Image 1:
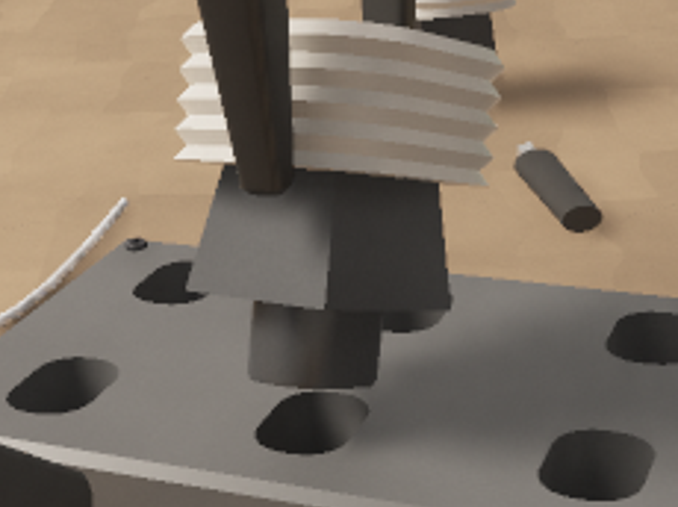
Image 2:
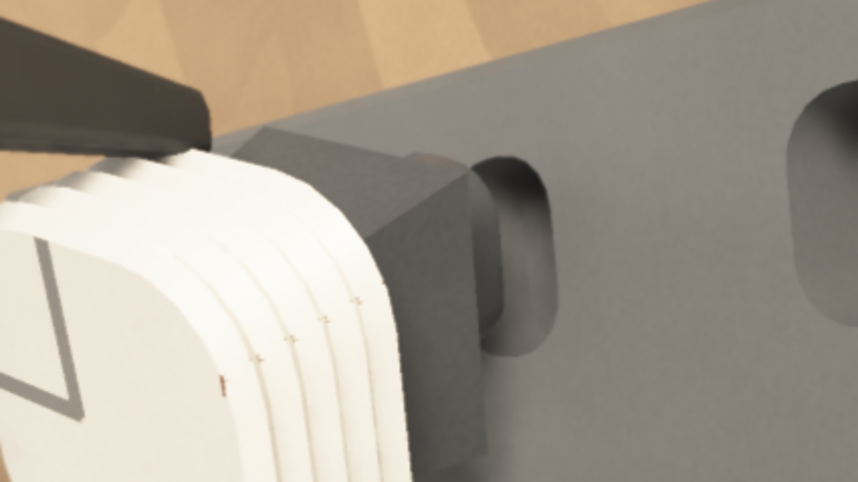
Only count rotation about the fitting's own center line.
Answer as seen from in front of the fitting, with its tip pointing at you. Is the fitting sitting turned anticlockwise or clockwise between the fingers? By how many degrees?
20° anticlockwise
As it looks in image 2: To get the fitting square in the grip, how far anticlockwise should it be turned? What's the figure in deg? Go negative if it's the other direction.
20
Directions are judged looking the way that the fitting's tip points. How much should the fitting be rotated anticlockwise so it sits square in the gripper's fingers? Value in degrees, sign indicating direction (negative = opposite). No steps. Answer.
20
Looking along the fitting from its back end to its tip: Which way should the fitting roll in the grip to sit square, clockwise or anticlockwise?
anticlockwise
